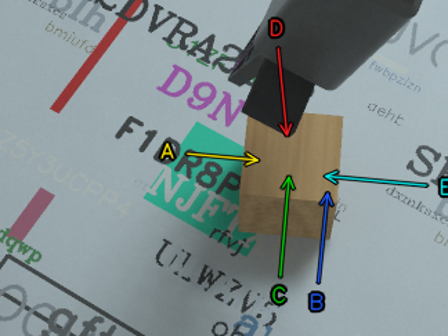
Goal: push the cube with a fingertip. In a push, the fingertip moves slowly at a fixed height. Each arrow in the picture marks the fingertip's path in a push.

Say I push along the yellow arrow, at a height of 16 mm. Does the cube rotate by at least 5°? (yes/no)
yes
